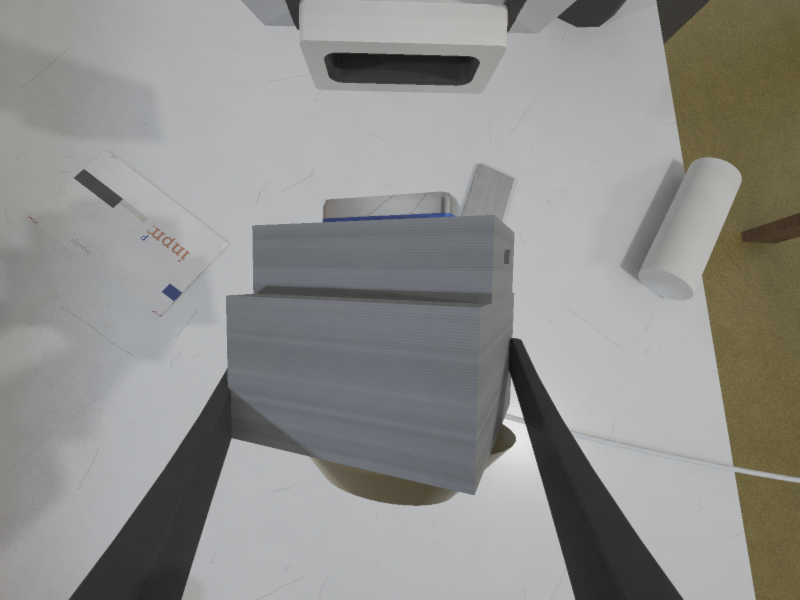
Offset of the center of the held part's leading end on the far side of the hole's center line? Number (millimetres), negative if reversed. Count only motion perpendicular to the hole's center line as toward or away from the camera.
0
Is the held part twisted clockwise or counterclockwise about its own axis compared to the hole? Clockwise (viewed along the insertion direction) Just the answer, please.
counterclockwise
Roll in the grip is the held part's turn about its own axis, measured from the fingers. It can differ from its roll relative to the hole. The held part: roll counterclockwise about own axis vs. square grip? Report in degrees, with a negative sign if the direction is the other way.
+25
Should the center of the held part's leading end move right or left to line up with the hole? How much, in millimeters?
right, 2 mm
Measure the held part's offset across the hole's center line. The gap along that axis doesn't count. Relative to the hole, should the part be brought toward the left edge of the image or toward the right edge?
It should be brought toward the right edge.
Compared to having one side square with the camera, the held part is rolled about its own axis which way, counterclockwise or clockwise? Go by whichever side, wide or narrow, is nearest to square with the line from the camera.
counterclockwise
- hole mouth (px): x=401, y=70
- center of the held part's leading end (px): x=389, y=199
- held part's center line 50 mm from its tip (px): x=387, y=417
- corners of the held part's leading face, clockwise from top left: x=322, y=199, x=446, y=191, x=458, y=199, x=344, y=206
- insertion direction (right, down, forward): [0.01, -1.00, -0.08]
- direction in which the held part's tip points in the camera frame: [0.01, -1.00, -0.08]
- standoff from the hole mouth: 28 mm
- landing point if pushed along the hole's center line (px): x=391, y=69
